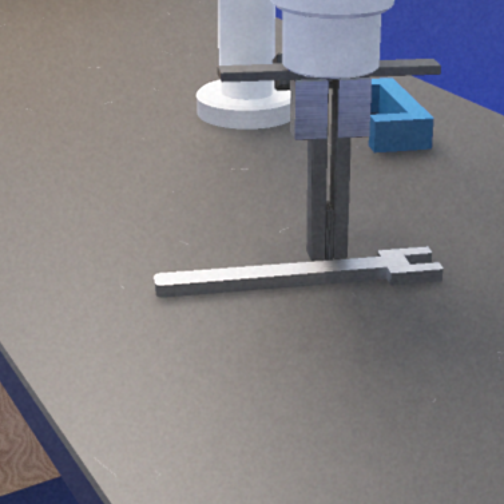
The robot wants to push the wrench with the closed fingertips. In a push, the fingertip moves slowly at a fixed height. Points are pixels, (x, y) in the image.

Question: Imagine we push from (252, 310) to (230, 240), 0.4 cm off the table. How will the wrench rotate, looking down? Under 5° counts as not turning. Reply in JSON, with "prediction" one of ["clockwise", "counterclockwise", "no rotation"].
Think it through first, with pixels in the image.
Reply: In the image, it goes mostly up.
The center of mass is at (312, 273).
The push's line passes left of the center of mass.
Pushing up, left of the center of mass, turns it clockwise.
Answer: {"prediction": "clockwise"}
